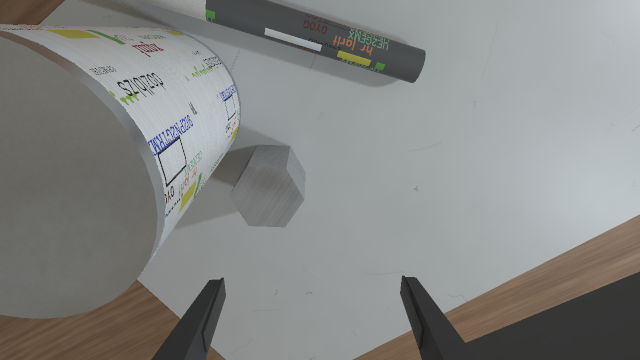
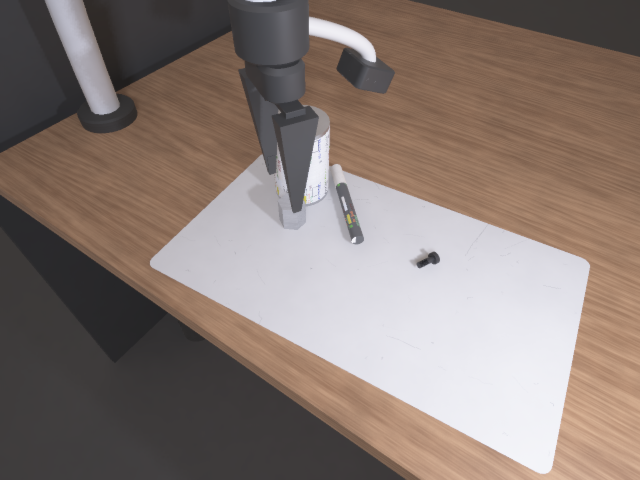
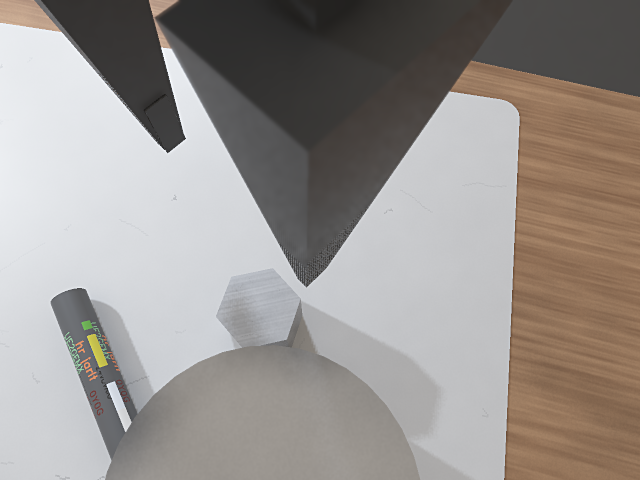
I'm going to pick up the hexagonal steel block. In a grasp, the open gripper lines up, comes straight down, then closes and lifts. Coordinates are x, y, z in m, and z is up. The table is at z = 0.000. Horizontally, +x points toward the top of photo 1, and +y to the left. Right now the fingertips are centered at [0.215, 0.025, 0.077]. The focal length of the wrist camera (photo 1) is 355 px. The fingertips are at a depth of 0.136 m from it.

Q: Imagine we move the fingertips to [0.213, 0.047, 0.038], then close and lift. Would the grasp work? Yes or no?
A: No

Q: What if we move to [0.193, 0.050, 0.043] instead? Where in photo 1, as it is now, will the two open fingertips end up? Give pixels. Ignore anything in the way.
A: [193, 277] and [329, 276]

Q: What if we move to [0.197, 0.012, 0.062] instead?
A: [266, 297] and [418, 294]

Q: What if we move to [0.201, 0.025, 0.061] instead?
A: [236, 288] and [389, 286]

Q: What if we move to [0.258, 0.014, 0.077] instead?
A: [244, 180] and [444, 179]
